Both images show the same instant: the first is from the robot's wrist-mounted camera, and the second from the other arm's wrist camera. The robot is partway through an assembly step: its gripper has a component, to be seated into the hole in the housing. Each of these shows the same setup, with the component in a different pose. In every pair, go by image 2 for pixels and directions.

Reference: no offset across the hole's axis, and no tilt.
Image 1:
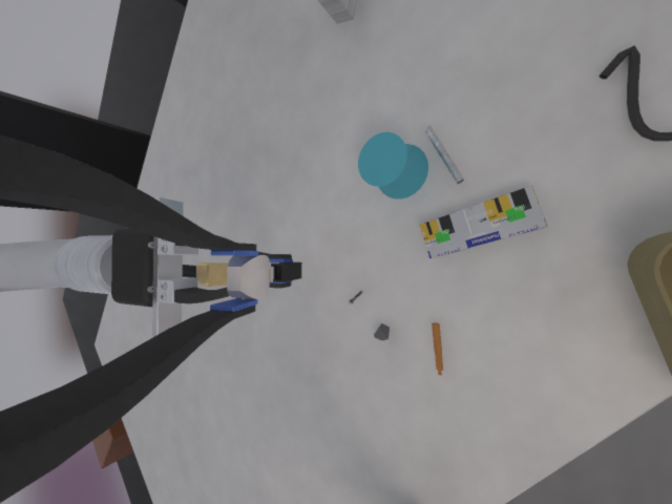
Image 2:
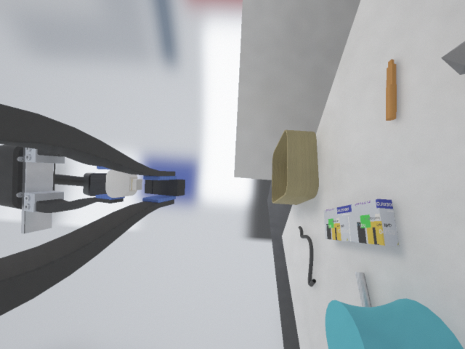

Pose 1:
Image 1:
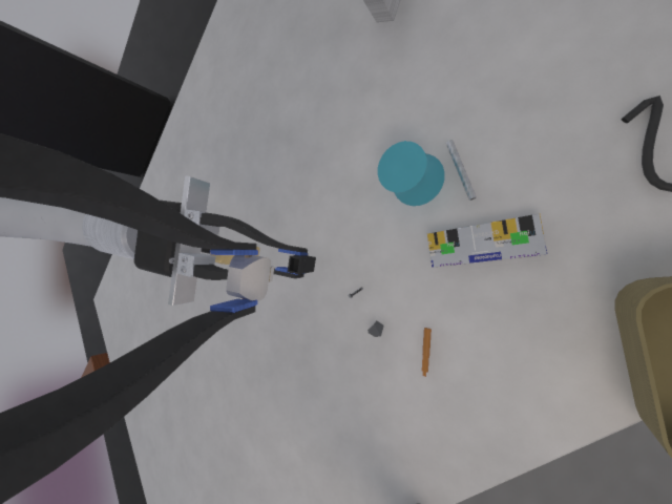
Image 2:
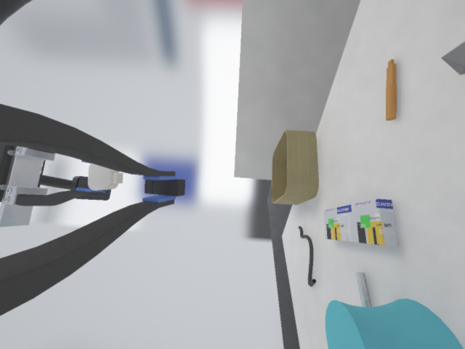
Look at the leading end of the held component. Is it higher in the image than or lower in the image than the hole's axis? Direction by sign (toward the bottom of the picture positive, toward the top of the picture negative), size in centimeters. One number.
-0.37
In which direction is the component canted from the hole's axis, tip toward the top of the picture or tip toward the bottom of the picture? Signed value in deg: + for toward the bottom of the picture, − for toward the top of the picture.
2.1
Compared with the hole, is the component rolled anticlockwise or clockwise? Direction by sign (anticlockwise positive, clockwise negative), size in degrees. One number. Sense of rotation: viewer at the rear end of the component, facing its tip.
0.0
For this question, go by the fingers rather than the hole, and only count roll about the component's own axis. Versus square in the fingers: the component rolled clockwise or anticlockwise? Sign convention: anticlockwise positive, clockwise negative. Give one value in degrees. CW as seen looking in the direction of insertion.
-8.5
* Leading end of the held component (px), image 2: (119, 178)
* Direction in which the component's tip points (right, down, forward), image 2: [0.93, 0.07, -0.35]
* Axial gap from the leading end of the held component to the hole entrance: 2.66 cm

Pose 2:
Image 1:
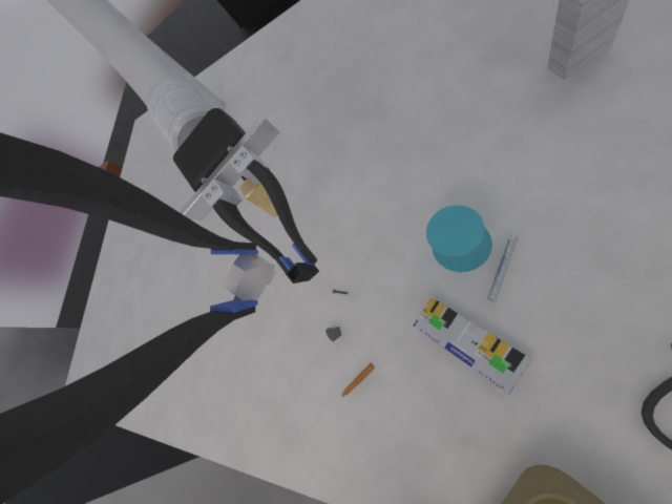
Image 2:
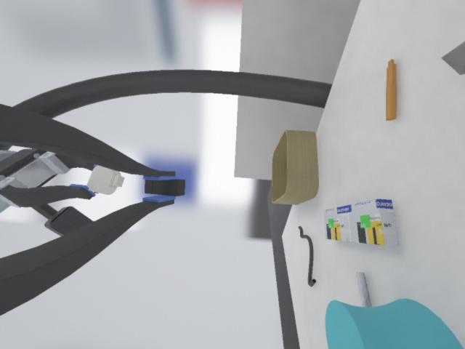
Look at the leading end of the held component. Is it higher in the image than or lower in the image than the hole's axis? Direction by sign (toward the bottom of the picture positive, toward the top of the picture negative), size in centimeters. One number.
-0.15
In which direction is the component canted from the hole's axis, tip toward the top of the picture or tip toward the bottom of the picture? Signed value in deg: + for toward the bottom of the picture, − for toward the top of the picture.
0.0
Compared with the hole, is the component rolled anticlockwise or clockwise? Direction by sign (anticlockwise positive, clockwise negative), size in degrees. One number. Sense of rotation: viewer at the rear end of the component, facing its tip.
19.1
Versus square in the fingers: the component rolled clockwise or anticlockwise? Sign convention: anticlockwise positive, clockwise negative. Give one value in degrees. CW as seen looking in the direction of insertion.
-27.6
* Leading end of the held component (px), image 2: (120, 181)
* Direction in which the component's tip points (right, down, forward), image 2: [0.94, 0.04, -0.35]
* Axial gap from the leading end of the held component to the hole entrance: 2.77 cm

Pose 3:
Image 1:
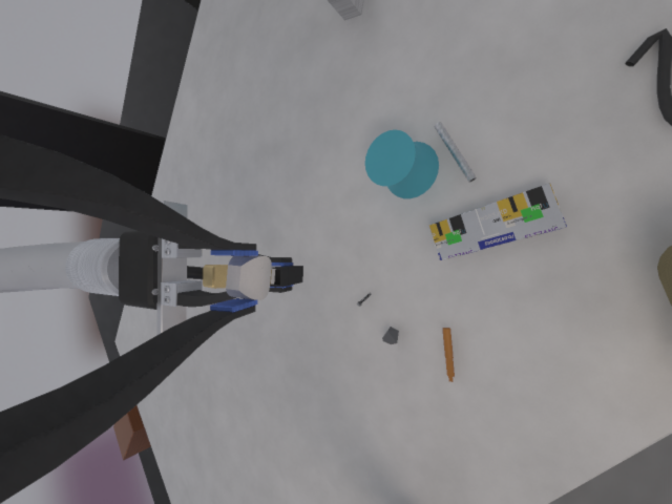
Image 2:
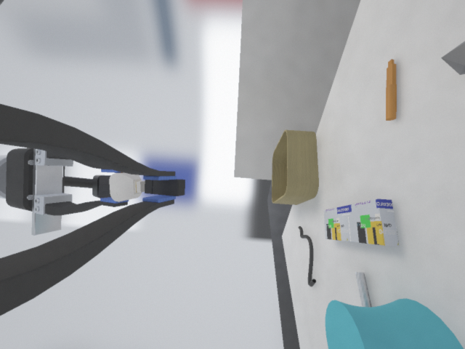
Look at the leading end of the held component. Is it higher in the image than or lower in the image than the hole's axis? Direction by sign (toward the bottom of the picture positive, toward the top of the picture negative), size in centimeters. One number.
0.13
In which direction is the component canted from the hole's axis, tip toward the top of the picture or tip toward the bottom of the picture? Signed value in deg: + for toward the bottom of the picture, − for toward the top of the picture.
-2.9
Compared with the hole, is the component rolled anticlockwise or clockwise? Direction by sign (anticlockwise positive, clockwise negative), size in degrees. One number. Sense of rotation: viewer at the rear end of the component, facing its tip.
-3.2
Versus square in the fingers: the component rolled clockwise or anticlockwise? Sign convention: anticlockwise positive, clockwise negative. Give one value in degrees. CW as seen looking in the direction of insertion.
-3.2
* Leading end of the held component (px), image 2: (143, 186)
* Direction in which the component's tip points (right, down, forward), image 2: [0.94, -0.01, -0.35]
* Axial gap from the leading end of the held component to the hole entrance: 0.55 cm
